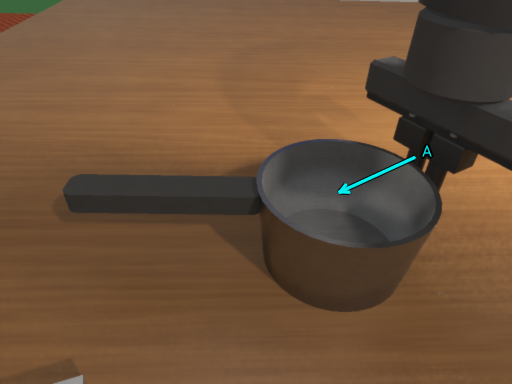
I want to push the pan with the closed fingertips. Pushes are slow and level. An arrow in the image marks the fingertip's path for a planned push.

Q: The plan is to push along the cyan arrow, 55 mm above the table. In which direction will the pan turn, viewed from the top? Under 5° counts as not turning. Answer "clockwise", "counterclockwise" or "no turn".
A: no turn

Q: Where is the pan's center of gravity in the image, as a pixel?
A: [324, 226]
